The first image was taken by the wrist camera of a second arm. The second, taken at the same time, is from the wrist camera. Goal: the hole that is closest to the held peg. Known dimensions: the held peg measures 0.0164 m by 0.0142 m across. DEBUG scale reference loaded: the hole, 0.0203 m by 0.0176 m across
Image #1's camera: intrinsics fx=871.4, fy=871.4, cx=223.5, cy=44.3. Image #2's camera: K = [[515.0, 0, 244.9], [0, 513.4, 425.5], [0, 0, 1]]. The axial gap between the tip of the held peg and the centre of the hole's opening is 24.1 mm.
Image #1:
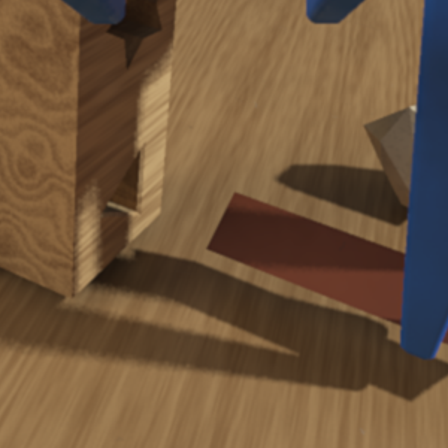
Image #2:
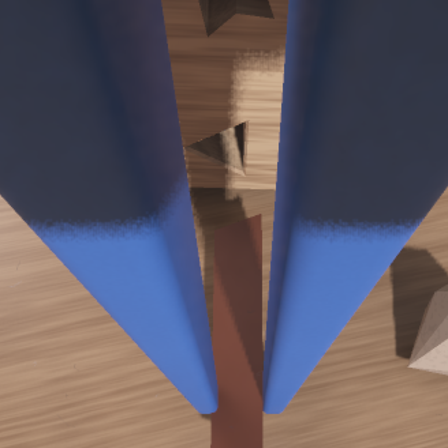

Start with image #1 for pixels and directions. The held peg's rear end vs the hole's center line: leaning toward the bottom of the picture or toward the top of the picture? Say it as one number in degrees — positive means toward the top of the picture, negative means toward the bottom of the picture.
0

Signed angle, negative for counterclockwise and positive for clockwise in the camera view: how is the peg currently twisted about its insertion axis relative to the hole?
-3°

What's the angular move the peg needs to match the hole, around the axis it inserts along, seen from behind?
3 degrees clockwise

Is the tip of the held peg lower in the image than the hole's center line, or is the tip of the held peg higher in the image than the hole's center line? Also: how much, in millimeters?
0 mm

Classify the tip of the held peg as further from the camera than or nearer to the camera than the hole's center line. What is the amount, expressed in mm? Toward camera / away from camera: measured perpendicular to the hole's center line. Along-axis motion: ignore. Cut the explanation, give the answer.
further, 8 mm

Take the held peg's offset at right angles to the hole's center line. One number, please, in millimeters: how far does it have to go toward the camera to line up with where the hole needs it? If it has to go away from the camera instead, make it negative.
+8 mm
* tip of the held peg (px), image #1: (223, 227)
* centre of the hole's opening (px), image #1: (129, 191)
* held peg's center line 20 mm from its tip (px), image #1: (296, 255)
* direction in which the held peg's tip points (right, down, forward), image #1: [-0.89, -0.26, 0.37]
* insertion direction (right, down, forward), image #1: [-0.89, -0.26, 0.37]
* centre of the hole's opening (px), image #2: (225, 149)
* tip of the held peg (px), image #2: (245, 230)
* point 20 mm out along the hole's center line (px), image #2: (224, 206)
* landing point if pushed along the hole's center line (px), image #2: (245, 163)
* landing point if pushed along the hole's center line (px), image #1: (141, 196)

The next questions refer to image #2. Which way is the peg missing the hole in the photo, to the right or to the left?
It's missing it to the right.

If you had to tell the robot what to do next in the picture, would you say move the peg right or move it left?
I'd say move it left.
